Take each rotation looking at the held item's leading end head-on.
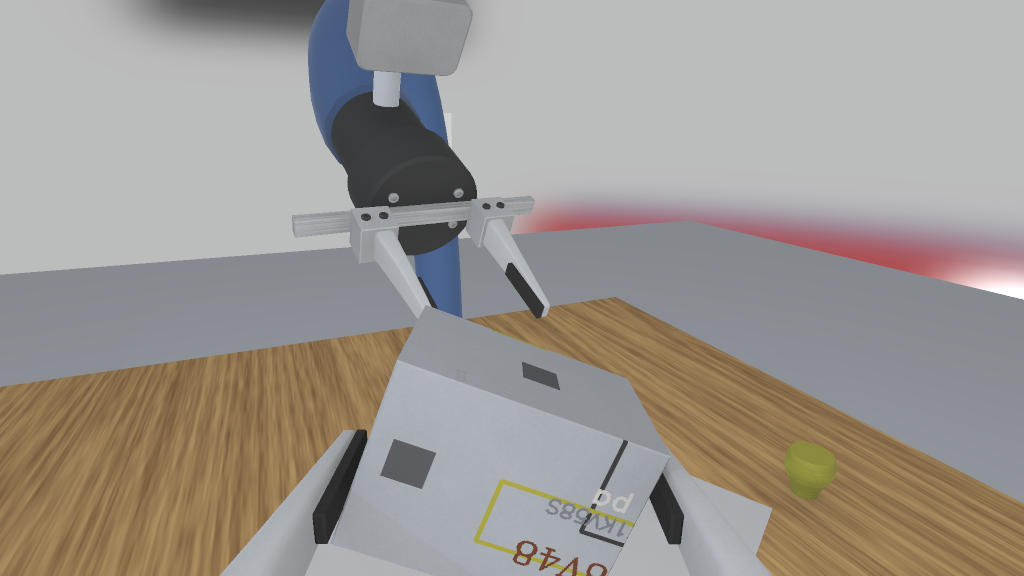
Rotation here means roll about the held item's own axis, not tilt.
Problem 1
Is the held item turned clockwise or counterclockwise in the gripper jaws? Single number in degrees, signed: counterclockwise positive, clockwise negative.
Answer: +21
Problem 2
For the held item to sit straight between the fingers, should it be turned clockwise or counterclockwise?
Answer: Clockwise
